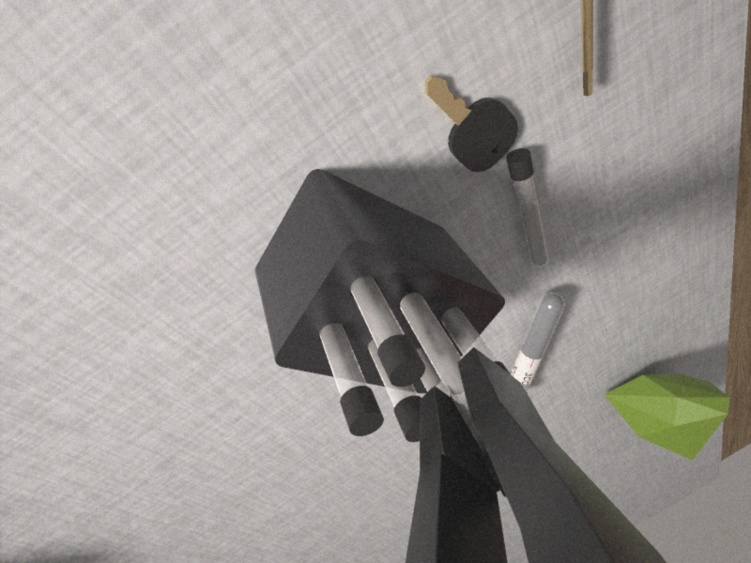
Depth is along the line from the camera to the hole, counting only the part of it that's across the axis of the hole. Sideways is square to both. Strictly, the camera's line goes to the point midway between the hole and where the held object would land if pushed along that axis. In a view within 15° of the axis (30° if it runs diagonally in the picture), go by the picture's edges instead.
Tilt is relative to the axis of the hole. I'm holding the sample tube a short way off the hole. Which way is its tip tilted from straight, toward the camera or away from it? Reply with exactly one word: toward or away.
toward

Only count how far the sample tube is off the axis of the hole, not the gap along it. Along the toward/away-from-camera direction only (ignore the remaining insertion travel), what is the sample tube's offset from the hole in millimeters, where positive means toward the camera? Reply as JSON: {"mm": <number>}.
{"mm": 2.6}

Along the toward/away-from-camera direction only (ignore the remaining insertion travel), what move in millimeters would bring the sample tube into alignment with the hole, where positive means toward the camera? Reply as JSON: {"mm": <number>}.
{"mm": -2.6}
